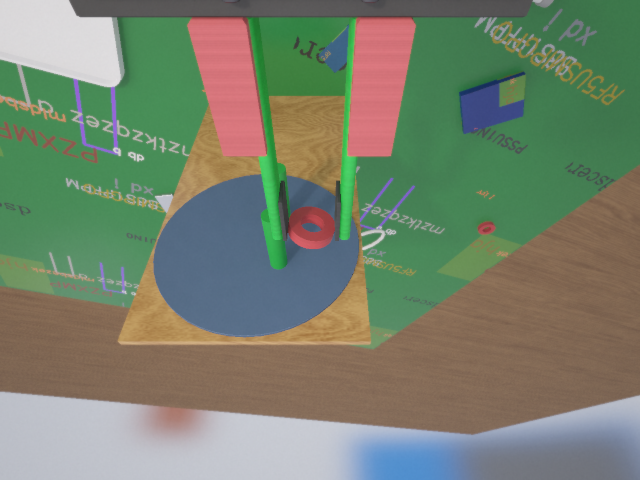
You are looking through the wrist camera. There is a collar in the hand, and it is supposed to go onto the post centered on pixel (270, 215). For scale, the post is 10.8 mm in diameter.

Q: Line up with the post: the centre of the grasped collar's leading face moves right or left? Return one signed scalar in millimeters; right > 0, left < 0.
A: -19
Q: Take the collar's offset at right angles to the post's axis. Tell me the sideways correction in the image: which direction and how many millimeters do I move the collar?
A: Left, 19 mm
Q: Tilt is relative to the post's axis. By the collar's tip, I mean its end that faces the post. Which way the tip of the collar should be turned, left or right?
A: It should be turned to the right.
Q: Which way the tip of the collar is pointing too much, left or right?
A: It points too much to the left.
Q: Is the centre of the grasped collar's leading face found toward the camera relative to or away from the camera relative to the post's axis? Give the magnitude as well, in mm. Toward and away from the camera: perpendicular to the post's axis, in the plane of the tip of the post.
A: toward, 16 mm
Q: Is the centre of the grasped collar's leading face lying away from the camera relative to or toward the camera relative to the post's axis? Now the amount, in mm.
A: toward, 16 mm
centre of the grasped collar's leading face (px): x=310, y=231
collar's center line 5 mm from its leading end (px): x=312, y=224
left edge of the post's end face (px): x=260, y=216
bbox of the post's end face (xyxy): [260, 207, 281, 222]
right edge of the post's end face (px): x=280, y=214
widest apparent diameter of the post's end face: 20 px
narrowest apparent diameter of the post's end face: 15 px
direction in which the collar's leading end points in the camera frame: [-0.19, 0.63, 0.75]
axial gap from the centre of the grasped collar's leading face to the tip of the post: 2 mm
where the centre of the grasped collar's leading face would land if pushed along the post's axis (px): x=310, y=234
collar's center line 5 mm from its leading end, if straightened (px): x=310, y=225
